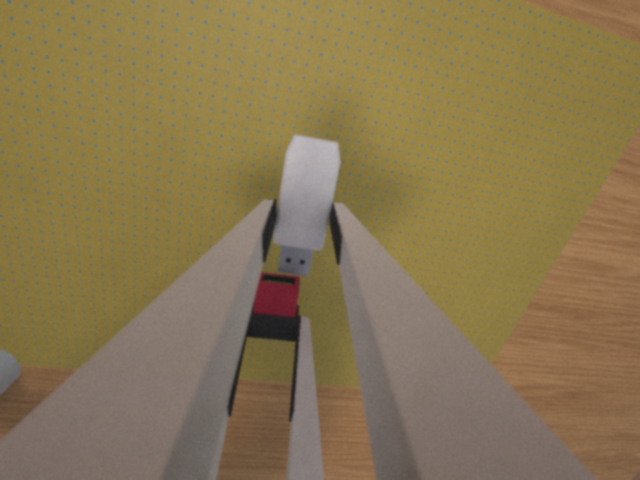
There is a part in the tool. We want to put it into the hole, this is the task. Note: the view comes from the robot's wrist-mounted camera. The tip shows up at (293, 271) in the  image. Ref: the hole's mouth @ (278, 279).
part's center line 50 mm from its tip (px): (315, 140)
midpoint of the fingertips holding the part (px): (303, 211)
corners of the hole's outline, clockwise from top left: (262, 274), (295, 278), (295, 284), (261, 280)
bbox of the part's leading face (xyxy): [277, 267, 308, 276]
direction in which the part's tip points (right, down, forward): [-0.18, 0.92, 0.35]
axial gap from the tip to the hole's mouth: 0.04 cm
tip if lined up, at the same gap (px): (279, 278)
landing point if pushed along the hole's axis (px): (293, 272)
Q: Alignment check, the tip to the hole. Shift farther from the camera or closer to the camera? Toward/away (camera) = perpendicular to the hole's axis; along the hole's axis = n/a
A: closer
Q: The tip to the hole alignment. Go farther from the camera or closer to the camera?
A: closer
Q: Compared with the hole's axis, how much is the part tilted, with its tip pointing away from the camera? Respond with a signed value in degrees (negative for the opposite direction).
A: -1.3
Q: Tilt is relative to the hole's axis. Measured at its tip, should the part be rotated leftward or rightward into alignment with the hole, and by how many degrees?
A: Rightward, 1.6°
